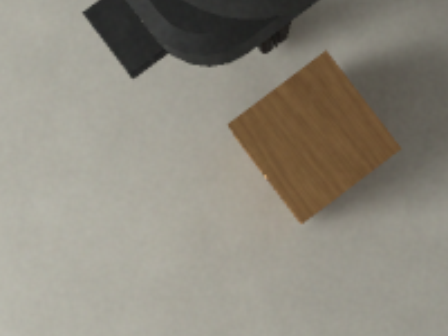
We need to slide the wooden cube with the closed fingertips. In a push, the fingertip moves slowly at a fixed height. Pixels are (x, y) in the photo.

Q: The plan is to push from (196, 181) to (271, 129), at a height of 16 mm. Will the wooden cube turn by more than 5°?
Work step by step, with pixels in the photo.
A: In the photo, it goes mostly right.
The center of mass is at (312, 142).
The push's line passes above the center of mass.
Pushing right, above the center of mass, turns it clockwise.
Answer: Yes
